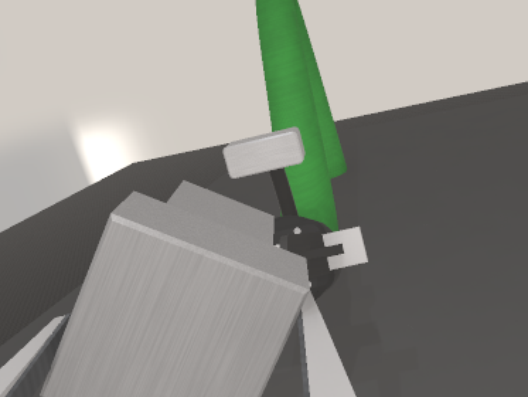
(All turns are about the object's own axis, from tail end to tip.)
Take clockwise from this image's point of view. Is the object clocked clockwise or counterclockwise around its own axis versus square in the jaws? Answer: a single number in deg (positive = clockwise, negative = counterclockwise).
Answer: +29

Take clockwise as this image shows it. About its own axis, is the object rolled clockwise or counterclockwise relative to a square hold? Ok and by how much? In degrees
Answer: Clockwise, 29 degrees

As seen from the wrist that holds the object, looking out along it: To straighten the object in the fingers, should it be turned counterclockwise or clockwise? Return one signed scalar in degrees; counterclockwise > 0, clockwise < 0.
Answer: +29
